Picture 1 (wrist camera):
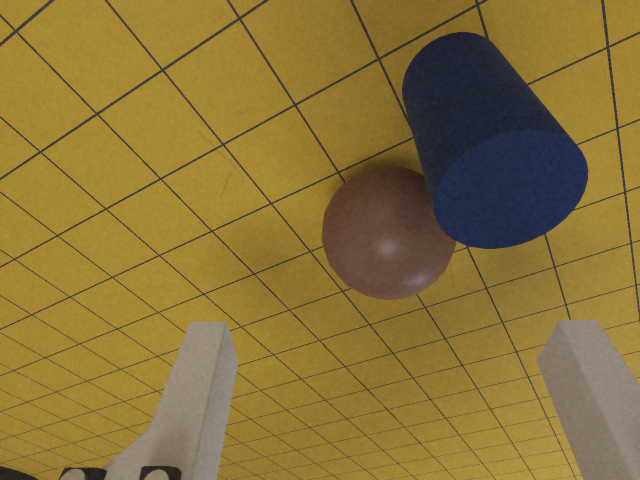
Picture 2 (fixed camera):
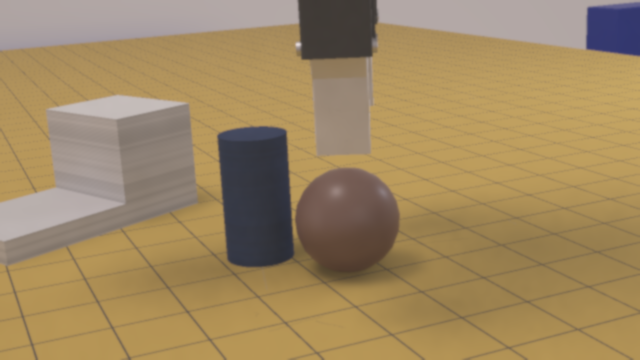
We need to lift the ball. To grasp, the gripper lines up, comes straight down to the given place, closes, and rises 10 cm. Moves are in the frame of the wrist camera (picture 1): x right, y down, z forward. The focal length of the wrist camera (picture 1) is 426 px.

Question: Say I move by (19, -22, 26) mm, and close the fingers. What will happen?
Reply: It's held firmly, and lifts cleanly.

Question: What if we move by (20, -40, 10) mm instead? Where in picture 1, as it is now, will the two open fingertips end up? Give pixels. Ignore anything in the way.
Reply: (310, 193) and (598, 188)

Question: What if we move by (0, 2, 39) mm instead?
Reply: (255, 322) and (485, 321)
